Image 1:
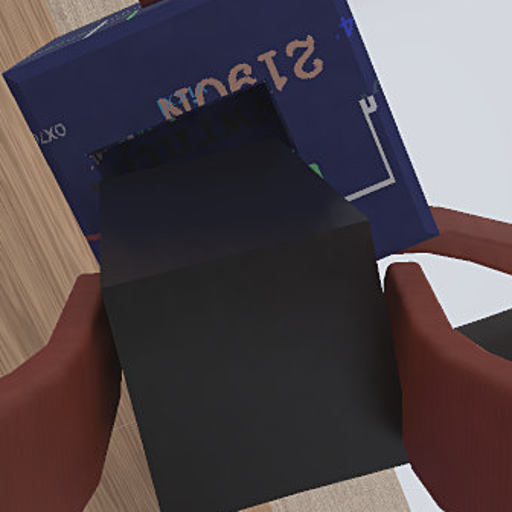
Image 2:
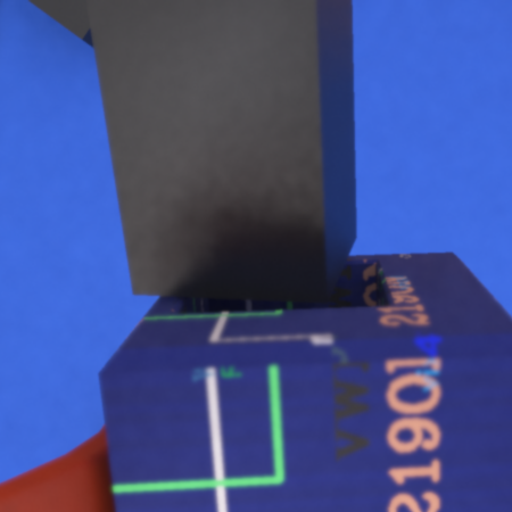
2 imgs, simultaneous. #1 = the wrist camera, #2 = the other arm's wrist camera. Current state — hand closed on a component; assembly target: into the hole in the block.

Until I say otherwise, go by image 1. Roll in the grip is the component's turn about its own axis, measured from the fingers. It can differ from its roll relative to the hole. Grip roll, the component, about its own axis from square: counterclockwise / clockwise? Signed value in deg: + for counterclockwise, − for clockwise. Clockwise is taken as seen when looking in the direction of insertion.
+11
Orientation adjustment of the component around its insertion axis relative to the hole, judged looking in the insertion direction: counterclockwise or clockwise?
counterclockwise
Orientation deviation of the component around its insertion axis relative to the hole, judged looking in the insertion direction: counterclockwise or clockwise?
clockwise
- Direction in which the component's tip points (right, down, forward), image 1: [-0.21, -0.21, 0.96]
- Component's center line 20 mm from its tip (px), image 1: (228, 289)
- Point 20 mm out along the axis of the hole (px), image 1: (211, 252)
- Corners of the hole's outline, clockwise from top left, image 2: (205, 265), (375, 260), (391, 305), (174, 313)
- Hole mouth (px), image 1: (215, 203)
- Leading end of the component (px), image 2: (255, 263)
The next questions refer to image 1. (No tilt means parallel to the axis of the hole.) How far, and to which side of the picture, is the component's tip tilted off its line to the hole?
8° to the left
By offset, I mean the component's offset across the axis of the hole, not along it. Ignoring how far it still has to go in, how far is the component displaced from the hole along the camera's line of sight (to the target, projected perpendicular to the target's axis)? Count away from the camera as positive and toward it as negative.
+5.1 mm
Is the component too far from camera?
Yes
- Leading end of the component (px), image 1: (209, 244)
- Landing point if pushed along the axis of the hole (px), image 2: (256, 279)
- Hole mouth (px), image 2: (288, 283)
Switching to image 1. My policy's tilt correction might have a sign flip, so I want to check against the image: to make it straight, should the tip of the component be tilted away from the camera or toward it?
The tip should be tilted toward the camera.
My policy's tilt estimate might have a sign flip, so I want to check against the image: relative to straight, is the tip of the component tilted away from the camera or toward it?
The tip is tilted away from the camera.
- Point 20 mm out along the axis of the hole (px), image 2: (279, 125)
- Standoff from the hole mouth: 2.2 mm
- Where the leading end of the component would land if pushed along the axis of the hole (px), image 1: (210, 238)
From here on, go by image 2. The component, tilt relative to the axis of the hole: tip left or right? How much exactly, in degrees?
1 degree right
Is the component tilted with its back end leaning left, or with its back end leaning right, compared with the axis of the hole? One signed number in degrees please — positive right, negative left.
-1
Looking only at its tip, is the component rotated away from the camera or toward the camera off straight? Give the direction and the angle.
Away from the camera, 9°
